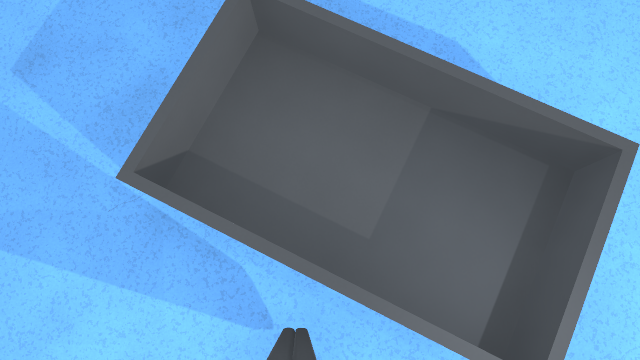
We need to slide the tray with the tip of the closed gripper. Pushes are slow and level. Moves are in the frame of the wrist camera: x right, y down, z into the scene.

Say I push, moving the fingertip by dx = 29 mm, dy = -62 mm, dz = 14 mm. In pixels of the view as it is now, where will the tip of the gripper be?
(381, 150)

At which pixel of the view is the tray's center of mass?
(371, 176)

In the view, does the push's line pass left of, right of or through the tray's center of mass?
Through it

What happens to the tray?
It slides along with almost no turn.

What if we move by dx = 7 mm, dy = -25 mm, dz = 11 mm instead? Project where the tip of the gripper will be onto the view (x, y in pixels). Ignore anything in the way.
(317, 258)
